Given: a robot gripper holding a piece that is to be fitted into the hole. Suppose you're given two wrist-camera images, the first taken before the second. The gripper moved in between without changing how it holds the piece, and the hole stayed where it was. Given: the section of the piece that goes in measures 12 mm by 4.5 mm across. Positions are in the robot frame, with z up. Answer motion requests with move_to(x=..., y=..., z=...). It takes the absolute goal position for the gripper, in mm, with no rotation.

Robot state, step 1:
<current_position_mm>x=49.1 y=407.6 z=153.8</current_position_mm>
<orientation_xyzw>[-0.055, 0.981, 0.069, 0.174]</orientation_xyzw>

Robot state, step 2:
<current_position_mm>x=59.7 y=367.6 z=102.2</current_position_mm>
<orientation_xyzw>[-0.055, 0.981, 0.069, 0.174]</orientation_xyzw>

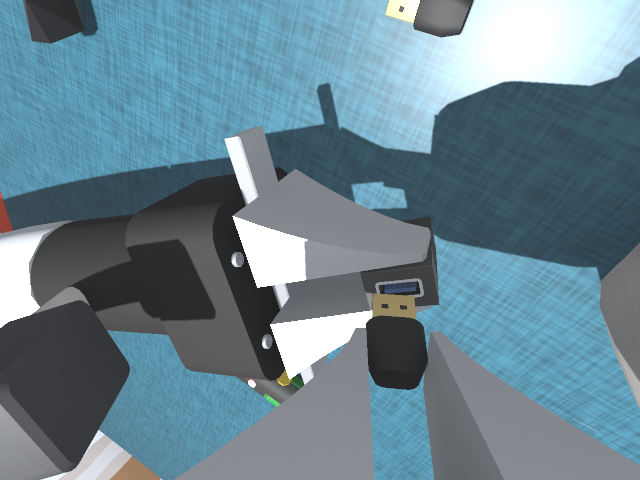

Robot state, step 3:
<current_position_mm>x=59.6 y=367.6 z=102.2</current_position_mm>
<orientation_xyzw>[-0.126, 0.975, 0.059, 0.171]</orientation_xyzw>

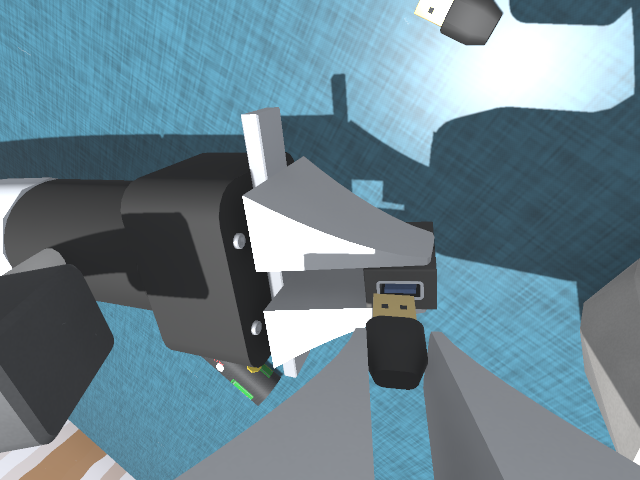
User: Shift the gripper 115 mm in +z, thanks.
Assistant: move_to(x=59.6, y=367.6, z=217.2)
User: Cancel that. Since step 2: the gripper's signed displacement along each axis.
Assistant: x=-0.1 y=0.0 z=0.0
